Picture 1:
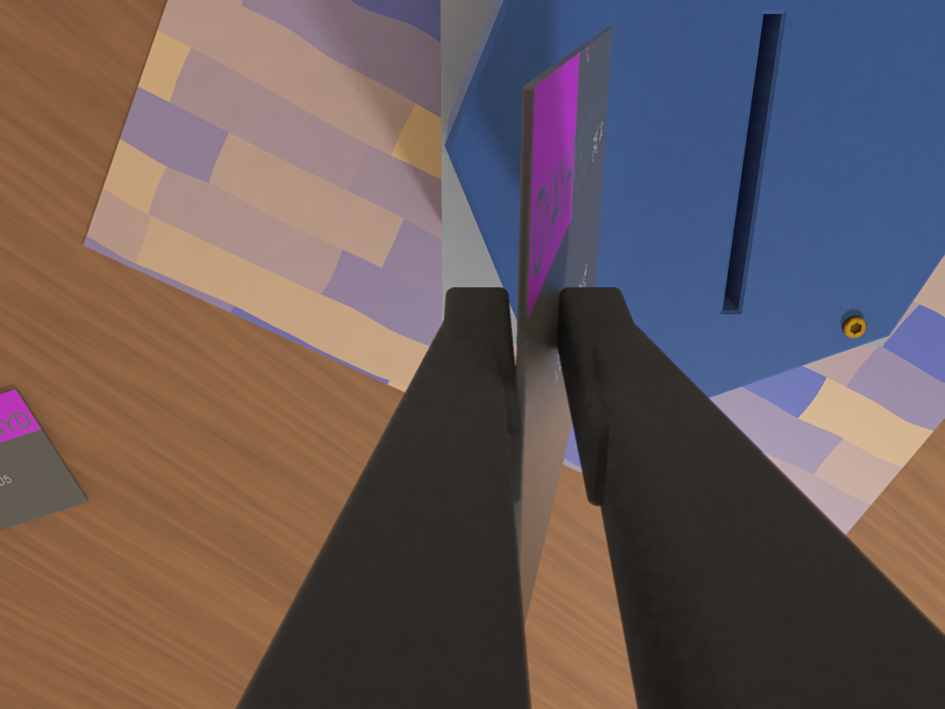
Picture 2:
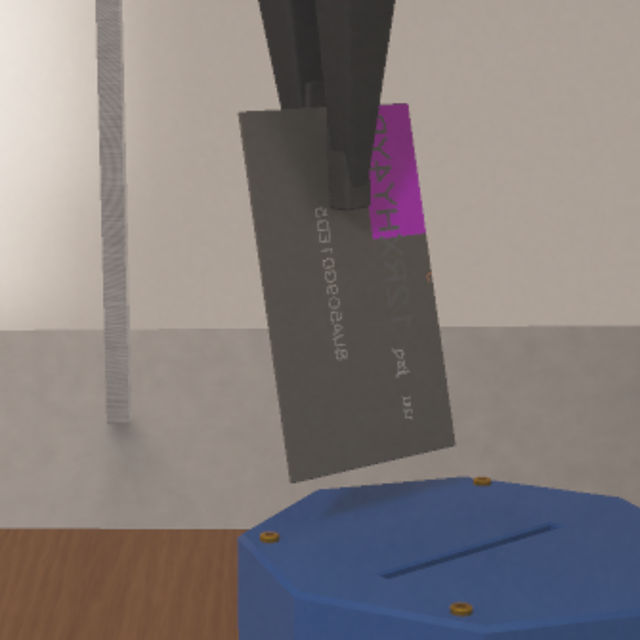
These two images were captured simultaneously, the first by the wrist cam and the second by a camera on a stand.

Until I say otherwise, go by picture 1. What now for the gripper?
Swing the held plastic card's tail end 12° to the right, pivoting on its tip. Move the held plastic card 30.6 mm to the right. Then push it straight in.
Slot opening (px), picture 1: (751, 173)
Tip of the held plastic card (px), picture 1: (599, 191)
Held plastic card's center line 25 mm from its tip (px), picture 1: (586, 228)
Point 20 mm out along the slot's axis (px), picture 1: (786, 199)
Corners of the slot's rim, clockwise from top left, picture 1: (764, 14), (782, 14), (739, 311), (723, 311)
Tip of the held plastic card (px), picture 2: (376, 464)
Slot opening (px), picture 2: (473, 549)
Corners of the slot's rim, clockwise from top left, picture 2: (377, 573), (550, 522), (561, 526), (387, 577)
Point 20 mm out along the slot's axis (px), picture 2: (474, 463)
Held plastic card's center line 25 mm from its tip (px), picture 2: (361, 360)
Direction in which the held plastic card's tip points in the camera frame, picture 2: [0.14, 0.99, 0.01]
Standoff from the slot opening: 13.3 mm
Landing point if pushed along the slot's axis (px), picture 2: (375, 517)
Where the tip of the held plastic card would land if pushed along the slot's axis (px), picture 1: (590, 174)
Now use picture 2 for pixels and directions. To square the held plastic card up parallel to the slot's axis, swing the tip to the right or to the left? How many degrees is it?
9° left
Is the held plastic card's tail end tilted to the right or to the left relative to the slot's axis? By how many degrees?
9° left
